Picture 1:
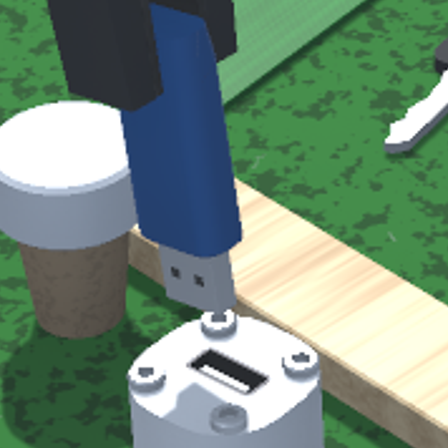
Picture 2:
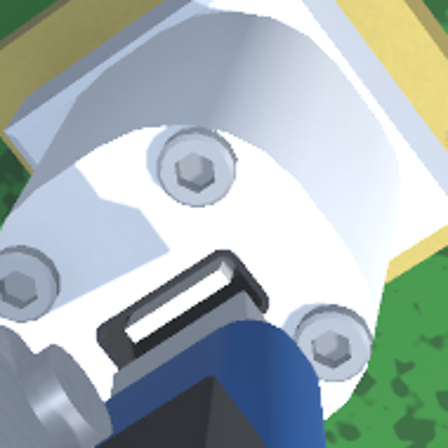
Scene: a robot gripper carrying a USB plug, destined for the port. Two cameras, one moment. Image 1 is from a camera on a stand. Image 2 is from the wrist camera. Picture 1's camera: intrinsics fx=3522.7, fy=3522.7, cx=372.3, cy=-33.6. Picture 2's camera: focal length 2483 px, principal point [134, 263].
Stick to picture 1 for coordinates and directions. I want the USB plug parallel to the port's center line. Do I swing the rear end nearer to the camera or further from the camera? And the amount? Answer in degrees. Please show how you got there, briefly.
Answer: If it were straight, the USB plug would be seen about 53° from end-on
It's seen about 61° from end-on
Its rear end leans 61 - 53 = 8° further from the camera, so its tip points nearer to the camera
Final answer: Nearer, 8°

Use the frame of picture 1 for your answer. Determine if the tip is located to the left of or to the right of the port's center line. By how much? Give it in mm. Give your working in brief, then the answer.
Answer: Tip at [202, 301], port at [228, 371]
Gap along the axis ≈ 12.9 mm
Pushed straight in, it lands at [206, 364]
Its miss has a component of 21.5 px to the left
Scale that way ≈ 6.15 px/mm
Offset = 21.5 / 6.15 = 3.5 mm
Final answer: Left, 3.5 mm

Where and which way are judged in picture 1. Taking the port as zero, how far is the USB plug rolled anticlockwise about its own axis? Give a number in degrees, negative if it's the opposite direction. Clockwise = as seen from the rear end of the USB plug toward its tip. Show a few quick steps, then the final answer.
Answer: Across its tip, its midline runs from [192, 307] to [211, 295]
Matched to the port, that would run from [192, 307] to [211, 294]
So it's rolled about 2° clockwise
Final answer: -2

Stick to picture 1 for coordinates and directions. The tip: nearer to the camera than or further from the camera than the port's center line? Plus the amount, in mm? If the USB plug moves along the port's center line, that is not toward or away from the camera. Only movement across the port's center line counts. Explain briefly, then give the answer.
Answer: Picture 1: tip at [202, 301], port at [228, 371]
Picture 2: tip at [194, 355], port at [181, 319]
Let g be the gap along the axis, d the offset away from picture 1's camera, and s the offset to the right in picture 1
s ≈ -3.5 mm
In picture 1 it looks 11.6 mm out along the axis: 0.79 g + 0.62 d = 11.6
In picture 2 it looks 1.8 mm across the axis (right is positive): 0.99 d + 0.17 s = 1.8
Solving: g = 12.8 mm, d = 2.4 mm
Final answer: Further, 2.4 mm

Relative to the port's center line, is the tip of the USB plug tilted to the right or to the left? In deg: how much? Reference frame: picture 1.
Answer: Right, 5°

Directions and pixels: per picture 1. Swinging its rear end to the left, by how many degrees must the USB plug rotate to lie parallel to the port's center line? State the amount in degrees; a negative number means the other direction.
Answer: -5
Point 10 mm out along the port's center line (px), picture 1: [225, 322]
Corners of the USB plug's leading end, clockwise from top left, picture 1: [166, 297], [185, 285], [238, 304], [218, 317]
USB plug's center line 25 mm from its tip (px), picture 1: [180, 164]
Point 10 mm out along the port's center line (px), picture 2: [161, 373]
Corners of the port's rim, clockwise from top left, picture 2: [99, 334], [225, 252], [265, 304], [139, 383]
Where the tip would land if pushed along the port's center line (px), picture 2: [218, 286]

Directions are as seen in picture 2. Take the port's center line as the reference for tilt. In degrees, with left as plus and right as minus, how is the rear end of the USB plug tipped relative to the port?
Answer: -7°

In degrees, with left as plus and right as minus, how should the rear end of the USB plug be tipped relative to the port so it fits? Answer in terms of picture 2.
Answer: +7°

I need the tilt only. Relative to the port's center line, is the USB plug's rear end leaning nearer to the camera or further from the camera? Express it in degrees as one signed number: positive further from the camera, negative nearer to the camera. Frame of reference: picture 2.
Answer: -6

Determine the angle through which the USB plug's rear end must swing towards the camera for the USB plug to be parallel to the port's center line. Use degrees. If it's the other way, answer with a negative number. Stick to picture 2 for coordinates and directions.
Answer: -6
